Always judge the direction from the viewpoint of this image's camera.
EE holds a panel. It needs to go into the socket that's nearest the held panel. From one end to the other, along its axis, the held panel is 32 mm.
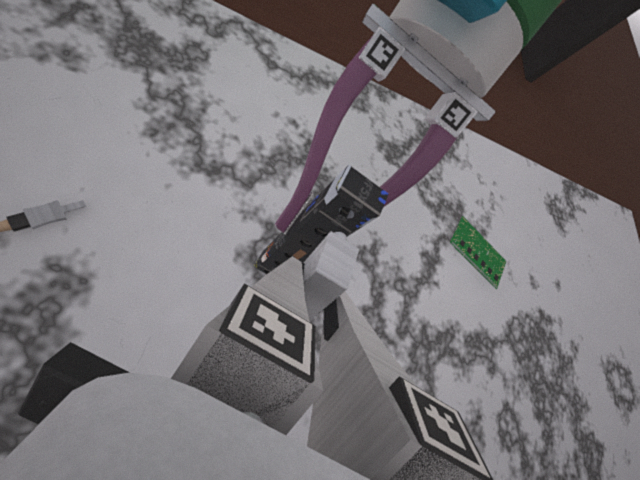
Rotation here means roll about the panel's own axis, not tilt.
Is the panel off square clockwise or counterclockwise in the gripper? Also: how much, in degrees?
counterclockwise, 1°
